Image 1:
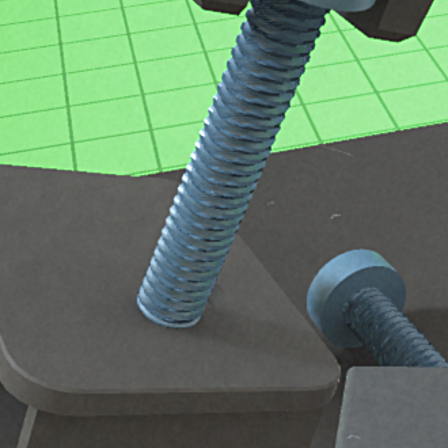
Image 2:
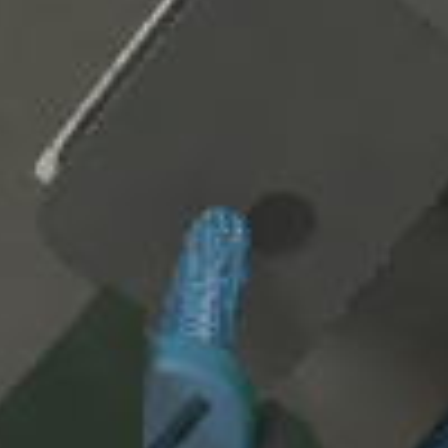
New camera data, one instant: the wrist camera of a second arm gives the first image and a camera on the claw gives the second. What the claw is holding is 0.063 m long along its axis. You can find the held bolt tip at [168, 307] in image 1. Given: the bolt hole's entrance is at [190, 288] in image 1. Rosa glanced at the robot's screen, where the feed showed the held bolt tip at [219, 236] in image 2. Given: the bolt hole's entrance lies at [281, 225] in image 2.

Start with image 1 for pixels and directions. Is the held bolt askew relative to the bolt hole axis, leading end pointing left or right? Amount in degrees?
4° left

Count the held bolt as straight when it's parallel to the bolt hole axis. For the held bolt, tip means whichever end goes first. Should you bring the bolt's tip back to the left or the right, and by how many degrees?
The right, 4°

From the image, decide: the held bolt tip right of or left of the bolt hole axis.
Left

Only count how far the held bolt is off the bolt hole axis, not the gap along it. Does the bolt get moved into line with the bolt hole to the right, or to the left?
right

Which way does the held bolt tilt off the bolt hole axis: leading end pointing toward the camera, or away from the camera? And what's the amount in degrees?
9° away

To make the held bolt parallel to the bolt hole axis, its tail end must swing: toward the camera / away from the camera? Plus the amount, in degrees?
9° away

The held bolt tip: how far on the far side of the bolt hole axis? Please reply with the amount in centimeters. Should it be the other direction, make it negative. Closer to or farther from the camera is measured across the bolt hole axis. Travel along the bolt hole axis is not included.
-1.0

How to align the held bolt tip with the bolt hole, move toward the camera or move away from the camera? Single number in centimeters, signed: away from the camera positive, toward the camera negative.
1.0
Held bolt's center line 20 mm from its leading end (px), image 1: [212, 199]
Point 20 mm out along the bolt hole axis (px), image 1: [227, 172]
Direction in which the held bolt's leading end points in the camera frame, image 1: [-0.37, 0.80, 0.47]
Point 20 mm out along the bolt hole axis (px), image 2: [292, 258]
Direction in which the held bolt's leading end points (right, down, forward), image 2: [0.12, -0.29, 0.95]
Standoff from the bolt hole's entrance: 0.1 cm
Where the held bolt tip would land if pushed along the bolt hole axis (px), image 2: [219, 235]
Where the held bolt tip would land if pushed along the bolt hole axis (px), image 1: [166, 313]

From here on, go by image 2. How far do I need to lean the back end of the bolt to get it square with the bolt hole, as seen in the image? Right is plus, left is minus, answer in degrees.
7°
